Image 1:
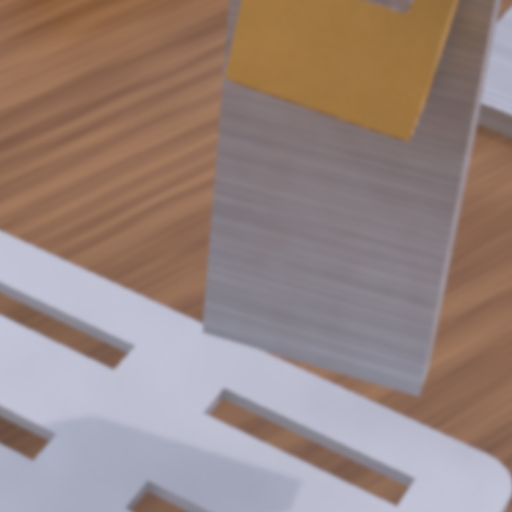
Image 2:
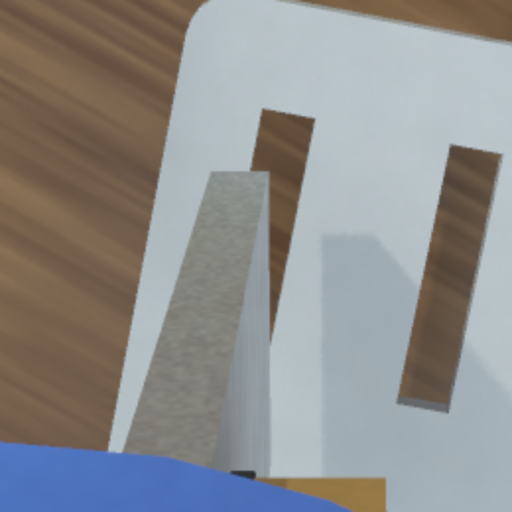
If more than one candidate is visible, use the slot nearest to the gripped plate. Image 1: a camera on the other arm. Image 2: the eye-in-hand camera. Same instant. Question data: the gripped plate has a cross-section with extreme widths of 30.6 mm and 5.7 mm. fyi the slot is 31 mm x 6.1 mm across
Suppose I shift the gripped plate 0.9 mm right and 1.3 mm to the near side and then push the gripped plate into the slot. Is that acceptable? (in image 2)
No. Turn the gripped plate 11.2° clockwise, as seen from its tail end. Then make that move, and slide it straight in.
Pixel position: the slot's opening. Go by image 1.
(307, 445)
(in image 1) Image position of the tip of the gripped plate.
(314, 351)
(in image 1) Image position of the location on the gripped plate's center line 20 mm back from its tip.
(329, 243)
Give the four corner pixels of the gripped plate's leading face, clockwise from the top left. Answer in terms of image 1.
(215, 307), (428, 368), (418, 397), (202, 333)
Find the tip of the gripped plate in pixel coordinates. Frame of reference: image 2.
(241, 317)
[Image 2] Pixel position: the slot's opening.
(263, 245)
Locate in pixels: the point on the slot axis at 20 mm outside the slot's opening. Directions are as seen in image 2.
(250, 316)
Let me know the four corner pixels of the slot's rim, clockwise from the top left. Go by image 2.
(261, 108), (315, 118), (264, 379), (211, 369)
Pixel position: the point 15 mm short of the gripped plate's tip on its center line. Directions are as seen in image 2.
(228, 384)
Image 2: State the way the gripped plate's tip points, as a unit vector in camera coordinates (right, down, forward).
[-0.01, -0.11, 0.99]
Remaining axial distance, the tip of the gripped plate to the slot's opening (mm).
17.6 mm
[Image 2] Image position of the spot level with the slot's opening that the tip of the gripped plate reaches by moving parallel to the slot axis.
(253, 254)
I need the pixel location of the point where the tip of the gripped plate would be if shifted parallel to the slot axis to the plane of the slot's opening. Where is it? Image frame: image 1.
(302, 437)
